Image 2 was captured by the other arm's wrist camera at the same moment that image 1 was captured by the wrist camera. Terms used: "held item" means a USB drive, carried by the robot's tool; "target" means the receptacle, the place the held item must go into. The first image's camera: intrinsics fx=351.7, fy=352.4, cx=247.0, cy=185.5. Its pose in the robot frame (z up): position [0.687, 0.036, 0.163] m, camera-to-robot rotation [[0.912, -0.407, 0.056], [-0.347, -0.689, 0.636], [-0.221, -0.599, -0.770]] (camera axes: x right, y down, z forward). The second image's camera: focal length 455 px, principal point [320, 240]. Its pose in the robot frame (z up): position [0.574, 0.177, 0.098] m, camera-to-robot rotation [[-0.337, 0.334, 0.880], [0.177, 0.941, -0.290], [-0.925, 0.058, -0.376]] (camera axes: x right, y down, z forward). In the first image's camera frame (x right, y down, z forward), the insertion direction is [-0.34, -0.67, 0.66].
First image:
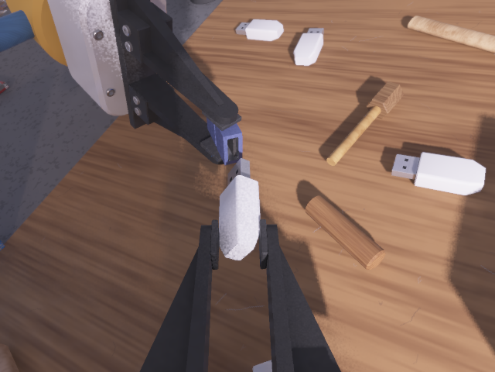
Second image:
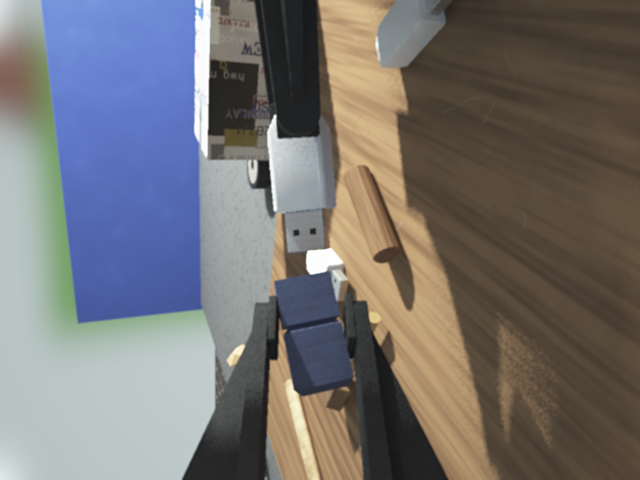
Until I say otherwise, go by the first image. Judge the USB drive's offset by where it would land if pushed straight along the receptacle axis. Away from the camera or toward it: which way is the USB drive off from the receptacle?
away
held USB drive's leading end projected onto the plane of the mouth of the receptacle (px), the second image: [314, 276]
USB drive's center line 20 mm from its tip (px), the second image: [303, 183]
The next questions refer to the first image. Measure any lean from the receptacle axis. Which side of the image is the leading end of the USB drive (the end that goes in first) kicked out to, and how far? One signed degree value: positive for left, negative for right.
-19.1°
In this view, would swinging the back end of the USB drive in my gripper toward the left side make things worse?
Yes
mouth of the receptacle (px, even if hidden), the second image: [301, 278]
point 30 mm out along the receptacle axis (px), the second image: [281, 185]
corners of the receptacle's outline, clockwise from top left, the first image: [227, 139], [238, 136], [239, 159], [228, 161]
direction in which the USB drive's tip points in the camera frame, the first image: [-0.02, -0.77, 0.64]
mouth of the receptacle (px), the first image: [233, 149]
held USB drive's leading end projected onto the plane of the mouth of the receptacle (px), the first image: [232, 156]
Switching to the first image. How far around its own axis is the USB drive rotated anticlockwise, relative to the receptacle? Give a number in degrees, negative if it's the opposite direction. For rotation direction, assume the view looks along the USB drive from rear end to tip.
-29.5
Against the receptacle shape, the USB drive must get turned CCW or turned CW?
CCW
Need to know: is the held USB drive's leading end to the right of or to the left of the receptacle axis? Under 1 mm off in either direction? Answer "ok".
left
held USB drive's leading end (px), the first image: [238, 167]
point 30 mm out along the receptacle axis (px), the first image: [257, 196]
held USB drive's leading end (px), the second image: [309, 250]
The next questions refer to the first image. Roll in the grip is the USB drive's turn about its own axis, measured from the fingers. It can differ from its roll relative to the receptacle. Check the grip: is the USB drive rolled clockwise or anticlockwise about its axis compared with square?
clockwise
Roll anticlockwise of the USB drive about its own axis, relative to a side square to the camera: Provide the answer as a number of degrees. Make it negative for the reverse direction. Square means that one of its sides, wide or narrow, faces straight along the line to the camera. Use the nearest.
-29.5
